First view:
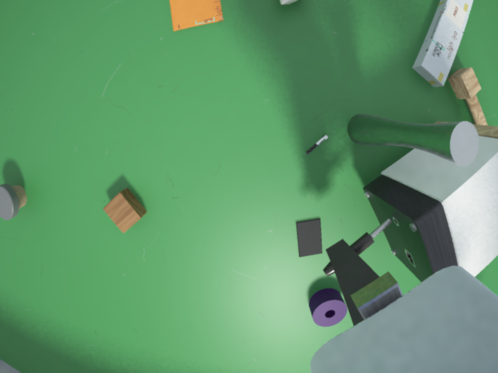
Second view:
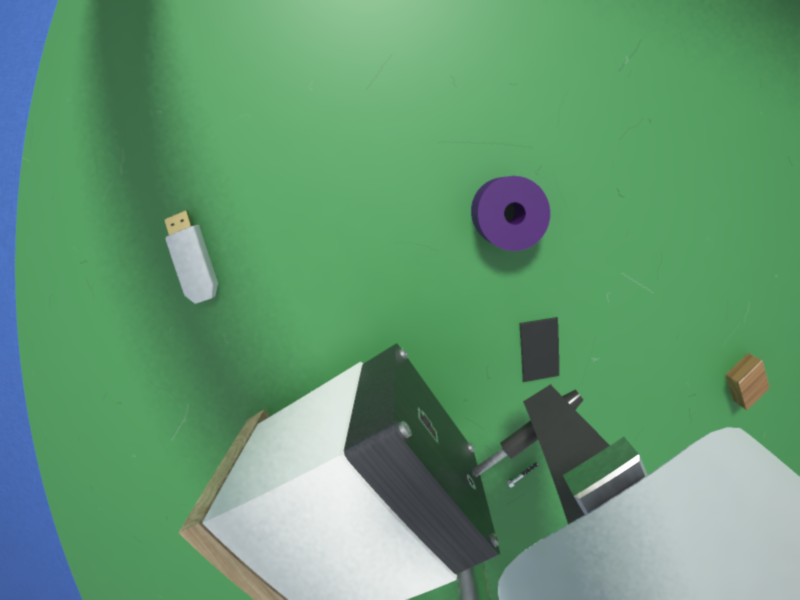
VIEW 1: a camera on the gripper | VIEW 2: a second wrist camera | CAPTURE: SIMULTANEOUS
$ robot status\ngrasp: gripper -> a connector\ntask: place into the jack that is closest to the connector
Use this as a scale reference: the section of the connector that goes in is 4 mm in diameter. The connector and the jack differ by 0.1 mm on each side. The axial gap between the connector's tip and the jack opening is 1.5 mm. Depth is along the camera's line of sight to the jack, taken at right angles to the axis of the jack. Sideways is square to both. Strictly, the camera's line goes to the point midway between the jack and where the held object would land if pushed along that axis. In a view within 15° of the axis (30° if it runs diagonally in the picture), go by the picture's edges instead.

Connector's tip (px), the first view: [390, 219]
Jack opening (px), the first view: [395, 221]
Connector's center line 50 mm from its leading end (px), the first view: [333, 266]
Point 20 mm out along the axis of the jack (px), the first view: [371, 238]
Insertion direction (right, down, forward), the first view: [0.83, -0.54, -0.13]
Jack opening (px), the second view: [471, 481]
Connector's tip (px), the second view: [472, 473]
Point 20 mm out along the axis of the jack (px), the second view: [512, 459]
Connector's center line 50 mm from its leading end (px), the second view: [566, 405]
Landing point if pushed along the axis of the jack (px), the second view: [470, 475]
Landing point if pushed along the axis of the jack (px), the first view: [392, 218]
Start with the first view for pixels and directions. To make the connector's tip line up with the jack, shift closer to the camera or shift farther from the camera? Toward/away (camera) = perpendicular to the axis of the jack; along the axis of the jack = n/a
Closer
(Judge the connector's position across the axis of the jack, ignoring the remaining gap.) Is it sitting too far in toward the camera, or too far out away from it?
Too far out away from it
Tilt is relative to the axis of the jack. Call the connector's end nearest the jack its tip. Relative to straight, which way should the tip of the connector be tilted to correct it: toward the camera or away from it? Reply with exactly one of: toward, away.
away
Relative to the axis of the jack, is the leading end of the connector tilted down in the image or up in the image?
Up
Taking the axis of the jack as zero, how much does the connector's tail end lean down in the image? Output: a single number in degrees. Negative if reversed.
6
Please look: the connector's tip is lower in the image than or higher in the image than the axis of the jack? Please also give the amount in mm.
Higher, 3.1 mm
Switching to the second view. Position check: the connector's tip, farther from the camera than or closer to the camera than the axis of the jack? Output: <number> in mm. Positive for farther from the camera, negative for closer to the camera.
4.2
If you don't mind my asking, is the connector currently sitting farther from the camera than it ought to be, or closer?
farther
